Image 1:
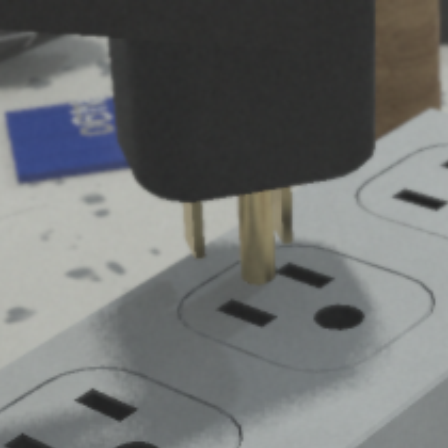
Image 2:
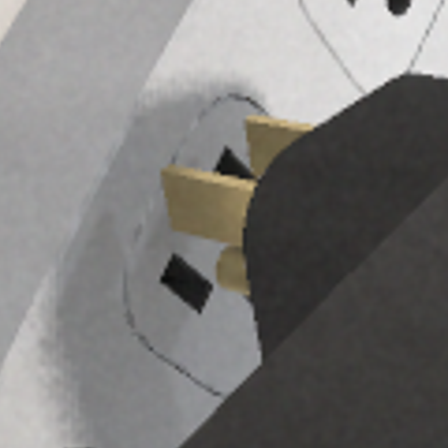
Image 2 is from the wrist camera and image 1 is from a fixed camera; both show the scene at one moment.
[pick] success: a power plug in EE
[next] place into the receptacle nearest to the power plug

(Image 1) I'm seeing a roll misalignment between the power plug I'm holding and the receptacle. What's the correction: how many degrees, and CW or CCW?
36° CCW
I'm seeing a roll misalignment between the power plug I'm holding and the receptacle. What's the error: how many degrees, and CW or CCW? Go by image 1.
36° CW
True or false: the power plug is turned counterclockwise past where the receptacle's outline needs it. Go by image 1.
False
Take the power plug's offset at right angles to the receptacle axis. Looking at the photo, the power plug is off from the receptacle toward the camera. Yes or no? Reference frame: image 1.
No
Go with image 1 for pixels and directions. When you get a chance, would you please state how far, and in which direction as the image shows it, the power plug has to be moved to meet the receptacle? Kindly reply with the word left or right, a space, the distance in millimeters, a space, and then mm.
right 8 mm
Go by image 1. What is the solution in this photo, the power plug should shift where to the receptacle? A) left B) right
B
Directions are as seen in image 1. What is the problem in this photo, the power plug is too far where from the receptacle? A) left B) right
A
